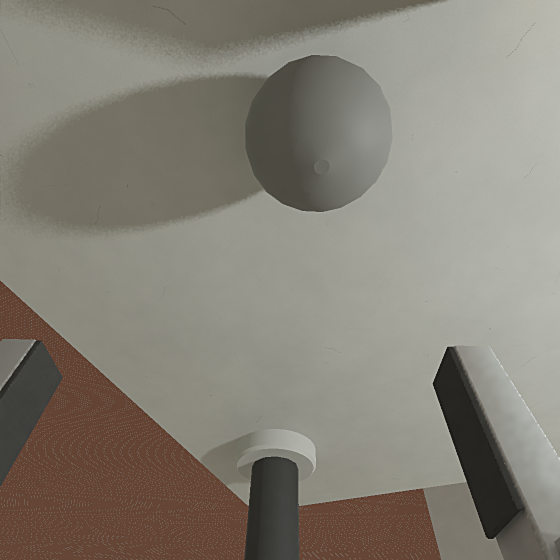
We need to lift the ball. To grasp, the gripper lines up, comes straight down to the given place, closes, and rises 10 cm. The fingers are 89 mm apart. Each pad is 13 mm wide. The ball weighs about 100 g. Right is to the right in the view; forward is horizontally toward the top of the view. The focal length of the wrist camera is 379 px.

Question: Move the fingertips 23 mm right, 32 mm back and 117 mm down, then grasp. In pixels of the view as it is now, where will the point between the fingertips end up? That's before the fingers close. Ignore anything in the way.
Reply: (312, 226)

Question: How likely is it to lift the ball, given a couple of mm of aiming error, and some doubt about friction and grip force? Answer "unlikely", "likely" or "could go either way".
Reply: unlikely
